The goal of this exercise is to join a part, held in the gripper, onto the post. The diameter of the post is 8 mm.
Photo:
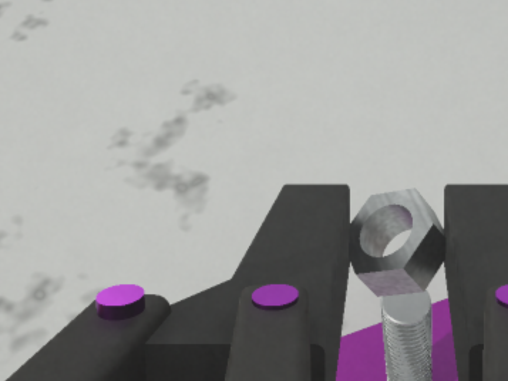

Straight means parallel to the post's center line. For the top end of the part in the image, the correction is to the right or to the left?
right
